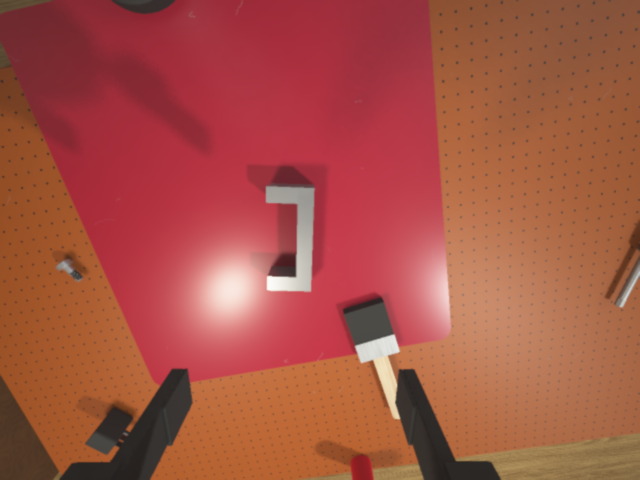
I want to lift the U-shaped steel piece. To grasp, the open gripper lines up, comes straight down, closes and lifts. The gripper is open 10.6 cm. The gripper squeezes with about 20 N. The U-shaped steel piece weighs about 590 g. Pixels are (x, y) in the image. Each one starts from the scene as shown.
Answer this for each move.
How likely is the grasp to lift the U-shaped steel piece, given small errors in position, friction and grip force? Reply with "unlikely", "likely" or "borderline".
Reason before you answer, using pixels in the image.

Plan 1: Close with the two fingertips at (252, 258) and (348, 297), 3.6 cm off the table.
Way in: clear.
Between the pads: nothing. They close 0.7 cm short of it.
Answer: unlikely

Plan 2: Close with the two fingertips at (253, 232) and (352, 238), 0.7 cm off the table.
Way in: clear.
The fingers overlap it by 2.2 cm from their tips.
Width at the pads: 1.5 cm
Once gripped, the pads press on it head-on.
Weight: about 590 g
Center of mass: (297, 237), 0.8 cm horizontally from the middle of where it's gripped
The pads can hold that.
Answer: likely

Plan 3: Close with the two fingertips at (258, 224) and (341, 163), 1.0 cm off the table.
Way in: clear.
The fingers overlap it by 1.9 cm from their tips.
Width at the pads: 4.0 cm
Once gripped, the pads press on it about 20° from head-on.
Weight: about 590 g
Center of mass: (297, 237), 4.6 cm horizontally from the middle of where it's gripped
The pads can hold that.
Answer: likely

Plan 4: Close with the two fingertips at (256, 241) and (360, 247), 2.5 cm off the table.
Way in: clear.
The fingers overlap it by 0.4 cm from their tips.
Width at the pads: 1.5 cm
Once gripped, the pads press on it head-on.
Weight: about 590 g
Center of mass: (297, 237), 0.9 cm horizontally from the middle of where it's gripped
The pads can hold that.
Answer: likely

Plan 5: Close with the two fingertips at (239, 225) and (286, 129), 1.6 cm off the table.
Way in: clear.
The fingers overlap it by 1.3 cm from their tips.
They meet a corner or a slope.
That's too steep for friction to hold.
Answer: unlikely

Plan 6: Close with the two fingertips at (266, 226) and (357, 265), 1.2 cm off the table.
Way in: clear.
The fingers overlap it by 1.7 cm from their tips.
Width at the pads: 2.3 cm
Once gripped, the pads press on it head-on.
Weight: about 590 g
Center of mass: (297, 237), 1.0 cm horizontally from the middle of where it's gripped
The pads can hold that.
Answer: likely
